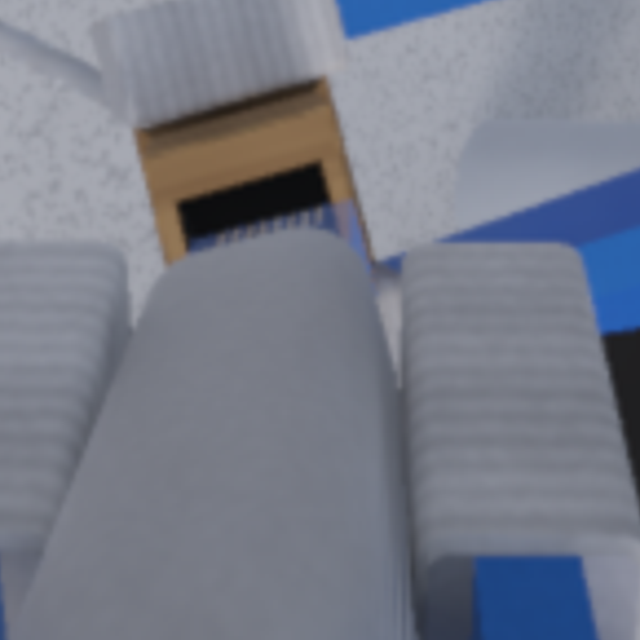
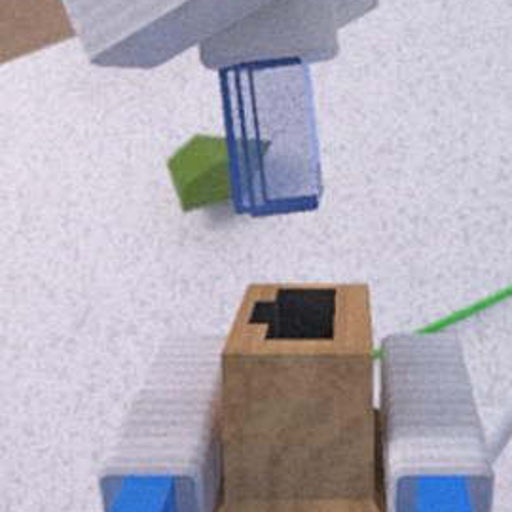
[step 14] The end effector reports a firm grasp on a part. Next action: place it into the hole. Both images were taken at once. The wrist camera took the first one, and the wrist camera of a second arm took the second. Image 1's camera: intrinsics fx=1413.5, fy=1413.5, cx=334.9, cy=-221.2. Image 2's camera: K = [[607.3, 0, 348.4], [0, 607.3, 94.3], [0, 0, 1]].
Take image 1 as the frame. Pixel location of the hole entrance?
[259, 224]

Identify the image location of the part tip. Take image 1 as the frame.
[284, 264]

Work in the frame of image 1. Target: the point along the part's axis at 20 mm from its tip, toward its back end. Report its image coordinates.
[266, 387]

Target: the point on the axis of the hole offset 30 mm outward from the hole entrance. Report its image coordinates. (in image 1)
[275, 308]

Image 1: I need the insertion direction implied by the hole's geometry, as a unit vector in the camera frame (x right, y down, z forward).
[-0.08, 0.15, 0.99]

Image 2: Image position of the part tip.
[291, 204]

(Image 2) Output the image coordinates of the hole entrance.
[303, 311]

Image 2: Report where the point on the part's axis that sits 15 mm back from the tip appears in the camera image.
[274, 63]

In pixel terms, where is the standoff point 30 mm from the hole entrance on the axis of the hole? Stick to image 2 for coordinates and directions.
[300, 37]

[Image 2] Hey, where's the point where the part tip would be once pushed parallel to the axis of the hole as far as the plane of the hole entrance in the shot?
[292, 316]

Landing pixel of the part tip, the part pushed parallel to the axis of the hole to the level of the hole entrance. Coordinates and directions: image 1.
[276, 234]

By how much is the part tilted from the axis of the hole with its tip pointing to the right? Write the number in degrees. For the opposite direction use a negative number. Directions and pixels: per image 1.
5.6

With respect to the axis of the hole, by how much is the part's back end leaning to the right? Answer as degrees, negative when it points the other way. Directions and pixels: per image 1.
-5.6

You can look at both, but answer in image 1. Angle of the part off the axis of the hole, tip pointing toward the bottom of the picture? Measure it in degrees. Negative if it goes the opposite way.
-8.6

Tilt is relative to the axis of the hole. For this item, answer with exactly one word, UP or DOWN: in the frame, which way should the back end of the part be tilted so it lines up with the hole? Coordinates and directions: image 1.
UP

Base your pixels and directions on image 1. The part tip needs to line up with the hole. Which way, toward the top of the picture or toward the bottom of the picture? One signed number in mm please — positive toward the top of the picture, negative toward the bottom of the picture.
1
